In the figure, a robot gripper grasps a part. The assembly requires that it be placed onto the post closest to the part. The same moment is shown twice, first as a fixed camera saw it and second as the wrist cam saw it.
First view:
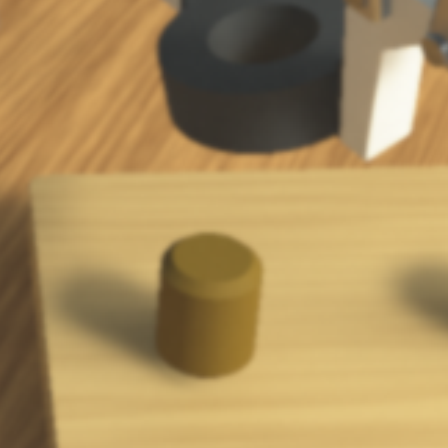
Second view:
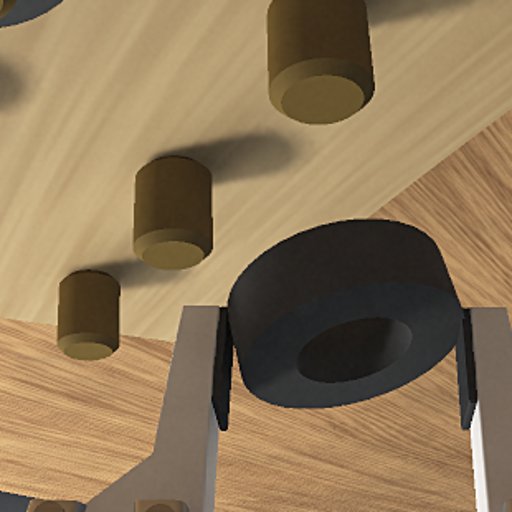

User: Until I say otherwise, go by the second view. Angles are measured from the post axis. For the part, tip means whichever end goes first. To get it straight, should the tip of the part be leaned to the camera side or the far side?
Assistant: Lean it 9° to the camera side.
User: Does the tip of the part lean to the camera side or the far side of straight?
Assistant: It leans to the far side, by 9°.
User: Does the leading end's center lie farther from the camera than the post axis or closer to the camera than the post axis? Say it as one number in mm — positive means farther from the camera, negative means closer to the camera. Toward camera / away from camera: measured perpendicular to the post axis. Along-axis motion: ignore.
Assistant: 10.4
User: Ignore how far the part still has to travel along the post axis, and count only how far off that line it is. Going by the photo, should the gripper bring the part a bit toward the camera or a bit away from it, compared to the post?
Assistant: A bit toward the camera, 10.4 mm.
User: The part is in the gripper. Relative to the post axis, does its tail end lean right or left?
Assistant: right
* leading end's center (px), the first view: (274, 93)
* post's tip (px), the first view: (212, 257)
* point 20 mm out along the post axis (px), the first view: (221, 156)
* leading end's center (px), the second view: (335, 289)
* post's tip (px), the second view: (322, 101)
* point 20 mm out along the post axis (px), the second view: (330, 211)
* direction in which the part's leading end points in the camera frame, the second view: [-0.31, -0.84, 0.45]
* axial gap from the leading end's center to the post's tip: 27.8 mm
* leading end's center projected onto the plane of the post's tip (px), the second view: (323, 138)
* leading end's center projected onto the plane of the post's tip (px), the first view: (259, 233)
